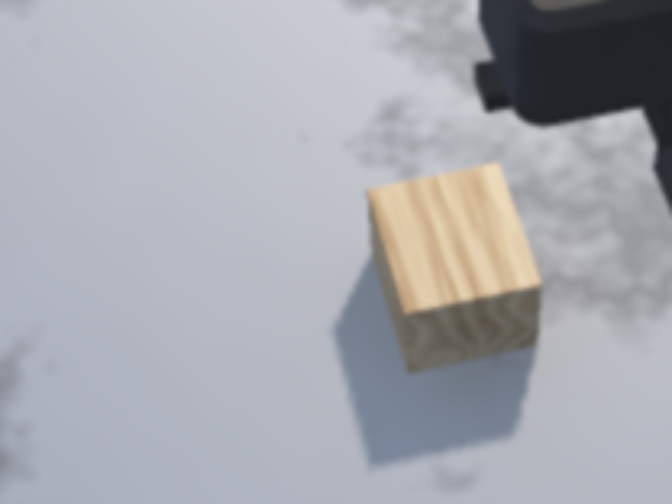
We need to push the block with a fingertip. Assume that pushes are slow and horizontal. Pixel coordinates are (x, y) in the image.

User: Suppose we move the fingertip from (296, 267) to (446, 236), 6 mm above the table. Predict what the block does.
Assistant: It slides, and turns clockwise by about 35° (seen from above).
